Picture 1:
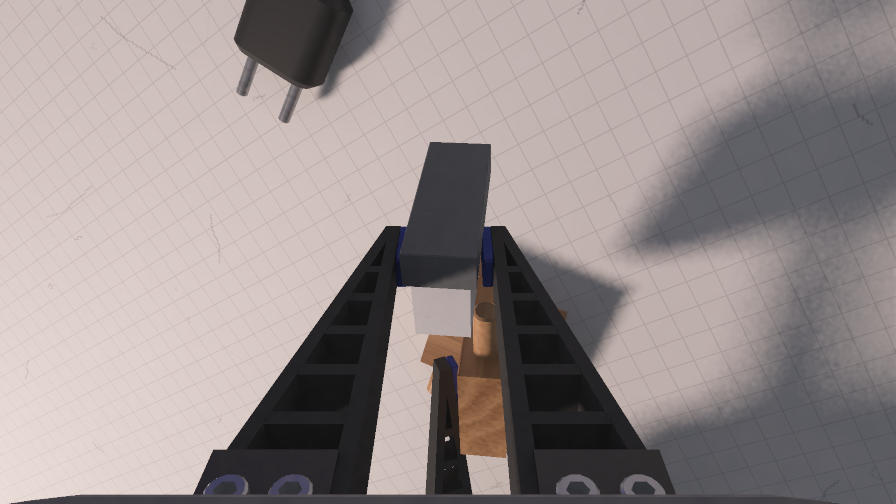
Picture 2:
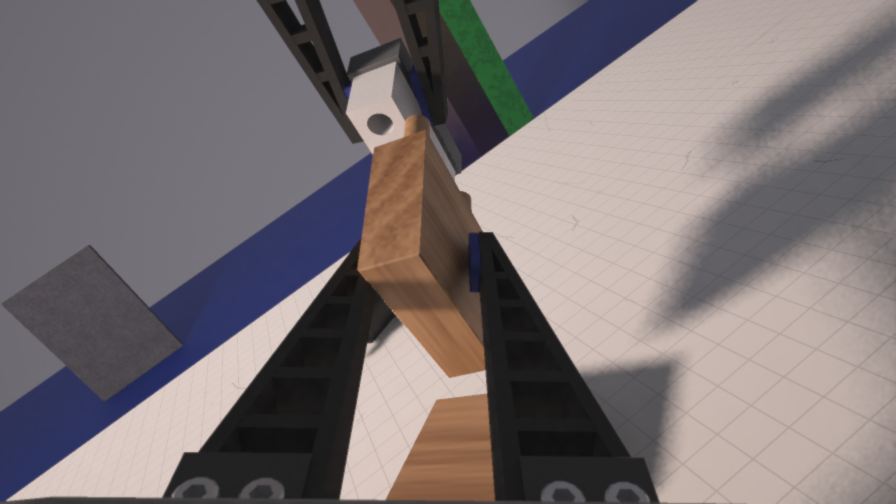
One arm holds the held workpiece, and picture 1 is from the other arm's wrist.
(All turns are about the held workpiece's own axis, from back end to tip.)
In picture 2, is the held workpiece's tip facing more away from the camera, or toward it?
away
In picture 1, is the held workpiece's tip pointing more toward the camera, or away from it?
toward
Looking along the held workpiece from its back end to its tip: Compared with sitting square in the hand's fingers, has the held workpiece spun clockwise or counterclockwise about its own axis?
counterclockwise
